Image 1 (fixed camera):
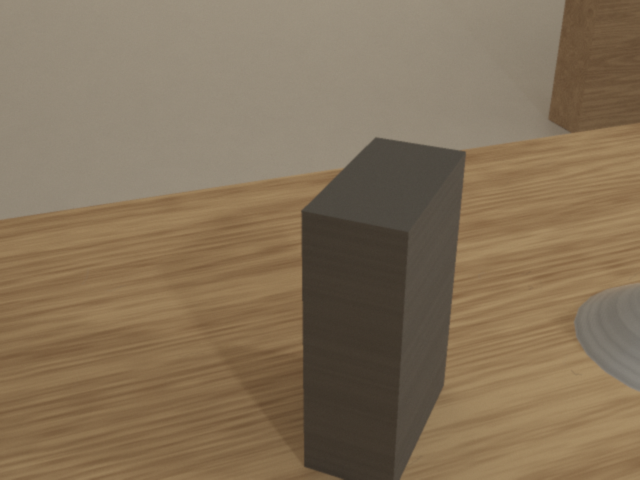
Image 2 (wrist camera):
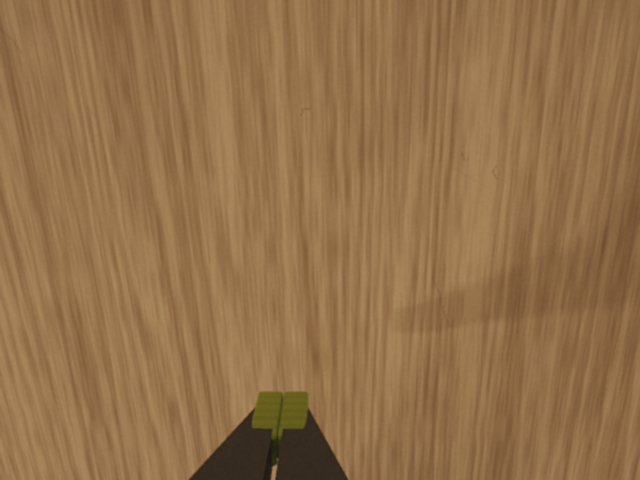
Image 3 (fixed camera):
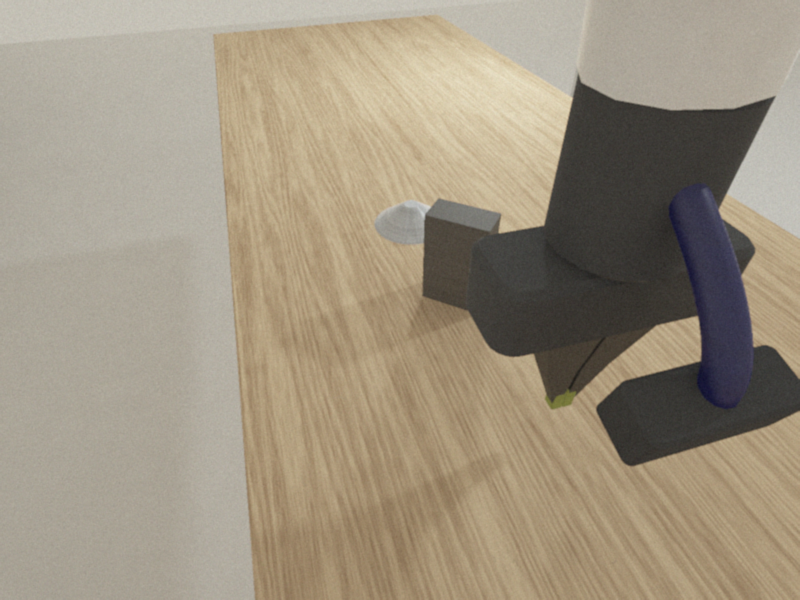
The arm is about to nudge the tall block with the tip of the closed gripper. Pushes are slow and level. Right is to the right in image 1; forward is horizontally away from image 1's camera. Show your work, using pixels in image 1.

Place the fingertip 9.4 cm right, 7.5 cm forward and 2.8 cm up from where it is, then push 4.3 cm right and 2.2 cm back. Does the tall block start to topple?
Center of mass: (383, 311)
Path: (264, 227) to (419, 266)
The push is 5.8 cm up, and the edge of the base is 1.3 cm past the center of mass.
Tipping takes table friction over about 0.2, and most tables have more.
Answer: Yes.
